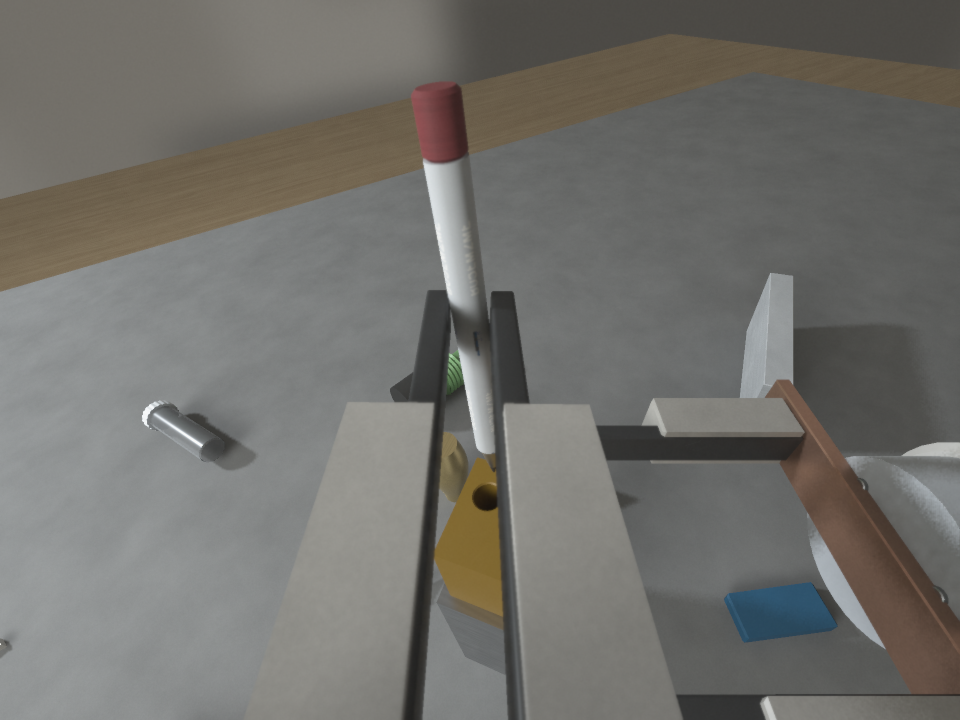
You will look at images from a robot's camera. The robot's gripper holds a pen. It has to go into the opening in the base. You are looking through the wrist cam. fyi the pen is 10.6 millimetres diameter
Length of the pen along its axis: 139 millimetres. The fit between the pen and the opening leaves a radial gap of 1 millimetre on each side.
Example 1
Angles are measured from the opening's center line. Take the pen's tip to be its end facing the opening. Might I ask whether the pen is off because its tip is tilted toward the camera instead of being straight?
Yes
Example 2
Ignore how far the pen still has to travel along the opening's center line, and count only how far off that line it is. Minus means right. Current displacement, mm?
-4 mm
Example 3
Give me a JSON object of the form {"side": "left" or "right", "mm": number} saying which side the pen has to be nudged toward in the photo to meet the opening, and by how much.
{"side": "left", "mm": 4}
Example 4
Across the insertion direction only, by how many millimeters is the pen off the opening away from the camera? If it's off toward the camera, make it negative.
+3 mm
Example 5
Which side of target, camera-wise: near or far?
Far.
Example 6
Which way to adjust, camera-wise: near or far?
Near.
